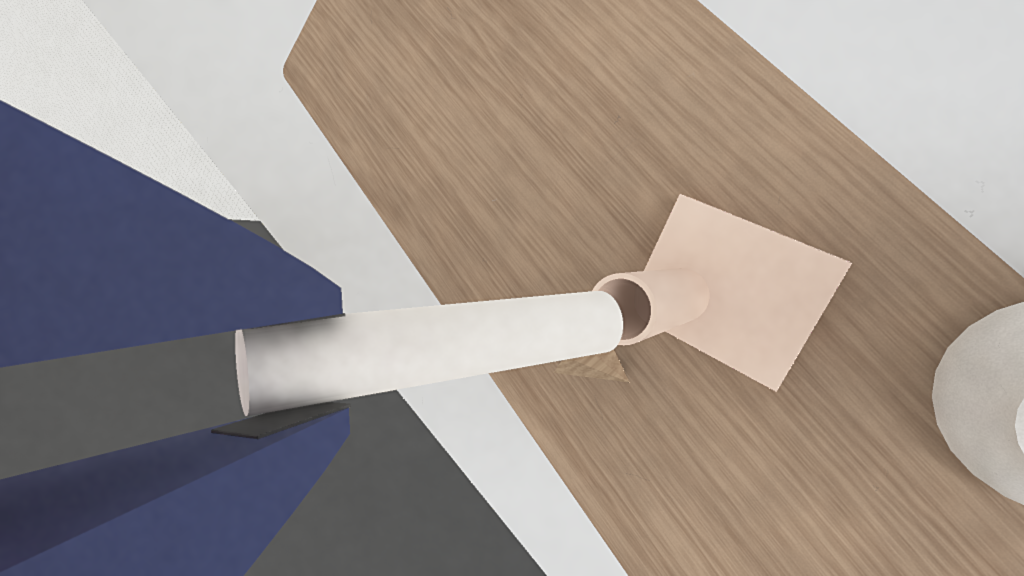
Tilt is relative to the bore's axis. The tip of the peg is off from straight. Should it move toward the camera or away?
away
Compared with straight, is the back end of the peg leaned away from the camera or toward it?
Away from the camera
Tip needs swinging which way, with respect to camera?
Away from the camera.
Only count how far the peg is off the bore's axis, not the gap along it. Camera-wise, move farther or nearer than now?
Farther
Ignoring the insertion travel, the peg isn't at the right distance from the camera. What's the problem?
It's too close to the camera.
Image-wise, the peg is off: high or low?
Low
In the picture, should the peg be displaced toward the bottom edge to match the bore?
No
